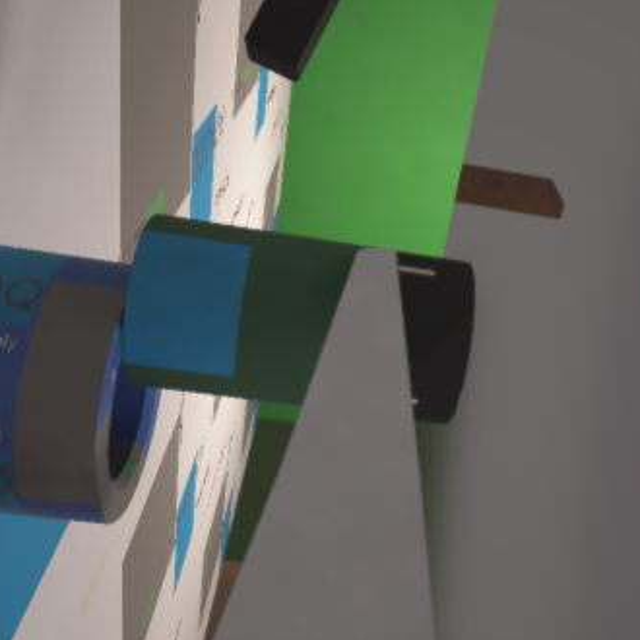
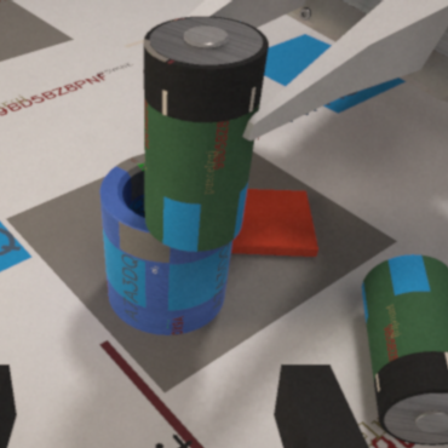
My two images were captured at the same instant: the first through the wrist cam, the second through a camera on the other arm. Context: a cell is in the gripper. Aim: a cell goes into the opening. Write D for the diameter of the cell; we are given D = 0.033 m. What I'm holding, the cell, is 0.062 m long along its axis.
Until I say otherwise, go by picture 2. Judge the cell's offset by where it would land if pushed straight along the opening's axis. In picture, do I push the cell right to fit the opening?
No
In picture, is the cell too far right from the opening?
Yes
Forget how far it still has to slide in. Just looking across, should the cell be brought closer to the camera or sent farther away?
farther away
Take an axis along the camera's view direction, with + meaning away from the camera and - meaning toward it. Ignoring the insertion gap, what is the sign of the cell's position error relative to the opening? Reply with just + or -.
-
